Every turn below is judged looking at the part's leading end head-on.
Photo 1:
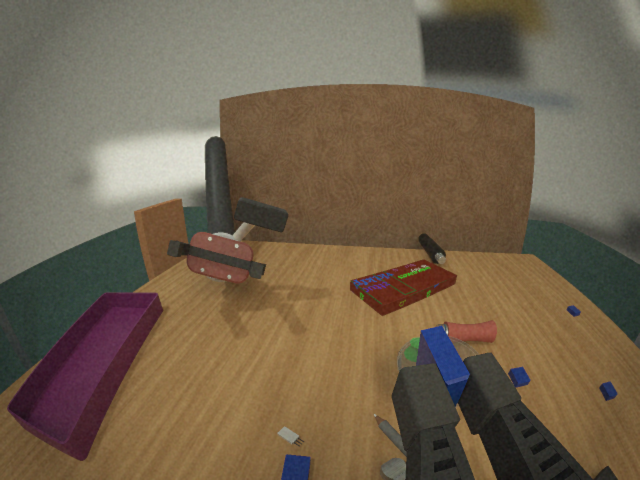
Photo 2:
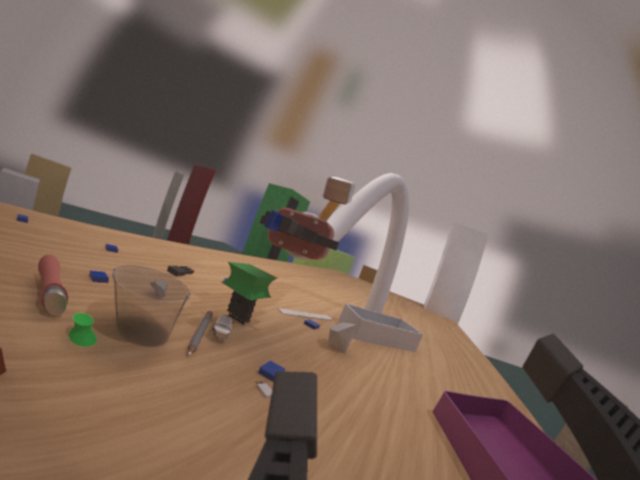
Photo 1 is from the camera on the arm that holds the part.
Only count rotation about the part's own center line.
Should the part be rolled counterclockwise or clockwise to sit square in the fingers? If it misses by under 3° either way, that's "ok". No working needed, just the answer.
counterclockwise
